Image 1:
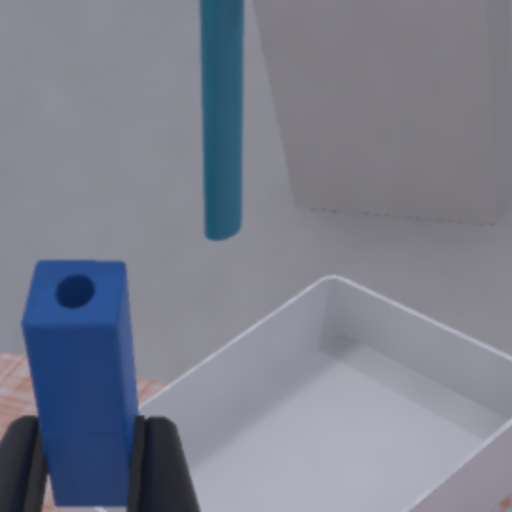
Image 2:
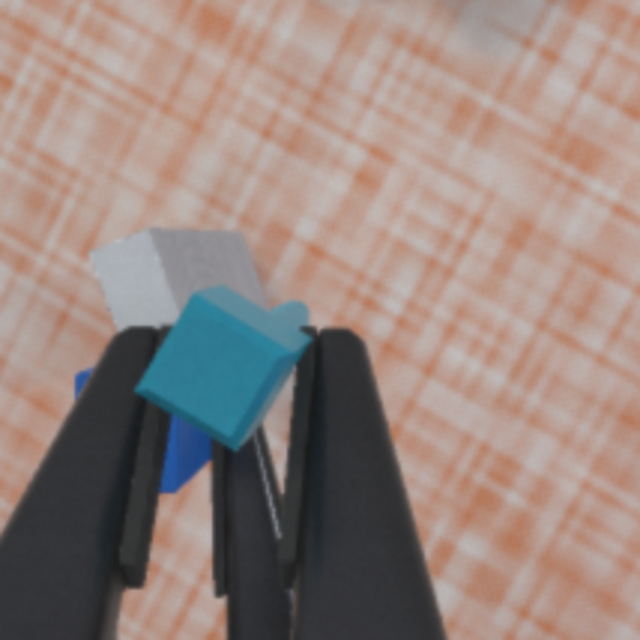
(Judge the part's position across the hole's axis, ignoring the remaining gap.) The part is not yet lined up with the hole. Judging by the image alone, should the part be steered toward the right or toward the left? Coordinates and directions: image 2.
Toward the left
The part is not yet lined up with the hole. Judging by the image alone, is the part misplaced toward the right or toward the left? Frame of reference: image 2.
Toward the right
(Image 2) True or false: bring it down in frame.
True
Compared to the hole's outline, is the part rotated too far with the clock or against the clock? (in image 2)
with
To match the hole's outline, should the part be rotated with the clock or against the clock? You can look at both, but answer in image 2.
against
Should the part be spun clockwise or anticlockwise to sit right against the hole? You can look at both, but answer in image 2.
anticlockwise
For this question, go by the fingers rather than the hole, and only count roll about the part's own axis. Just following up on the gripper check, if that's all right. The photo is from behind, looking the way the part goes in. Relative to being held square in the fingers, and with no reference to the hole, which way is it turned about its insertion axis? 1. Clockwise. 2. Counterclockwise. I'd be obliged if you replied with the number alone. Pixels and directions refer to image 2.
1
